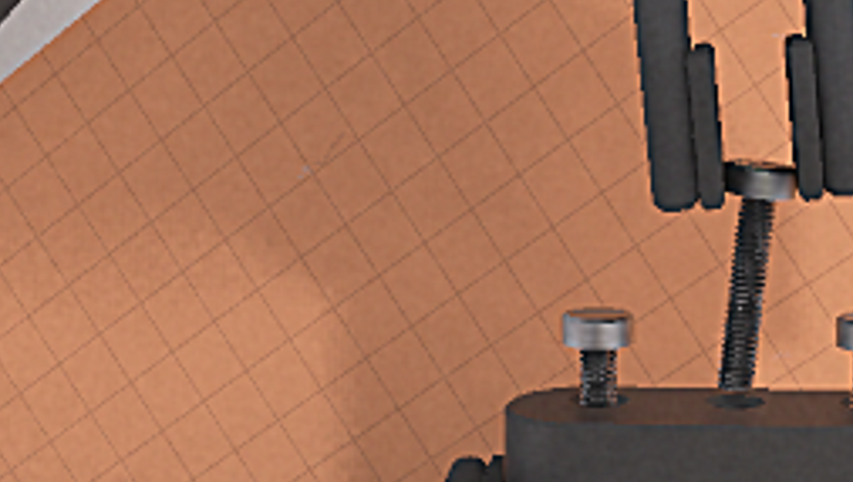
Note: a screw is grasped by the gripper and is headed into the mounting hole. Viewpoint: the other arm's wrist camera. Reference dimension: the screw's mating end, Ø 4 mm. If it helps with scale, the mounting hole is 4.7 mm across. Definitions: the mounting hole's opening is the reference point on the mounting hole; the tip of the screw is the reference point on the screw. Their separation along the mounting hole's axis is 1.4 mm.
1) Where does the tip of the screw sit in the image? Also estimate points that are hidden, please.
[734, 388]
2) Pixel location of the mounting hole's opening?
[734, 401]
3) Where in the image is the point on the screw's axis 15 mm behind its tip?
[752, 246]
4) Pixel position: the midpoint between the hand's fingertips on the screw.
[761, 192]
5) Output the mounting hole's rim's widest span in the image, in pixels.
44 px
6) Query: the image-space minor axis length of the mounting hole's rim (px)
10 px
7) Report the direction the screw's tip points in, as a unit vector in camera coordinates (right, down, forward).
[-0.12, 0.97, 0.23]
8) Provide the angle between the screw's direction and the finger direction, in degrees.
12°
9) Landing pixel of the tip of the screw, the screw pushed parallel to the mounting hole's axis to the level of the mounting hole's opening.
[734, 401]
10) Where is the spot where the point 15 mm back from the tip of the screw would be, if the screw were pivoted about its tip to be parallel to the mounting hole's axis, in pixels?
[736, 245]
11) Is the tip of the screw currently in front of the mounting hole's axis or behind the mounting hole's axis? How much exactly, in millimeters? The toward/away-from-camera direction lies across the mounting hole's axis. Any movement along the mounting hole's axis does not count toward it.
0 mm
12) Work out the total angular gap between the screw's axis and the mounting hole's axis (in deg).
6°
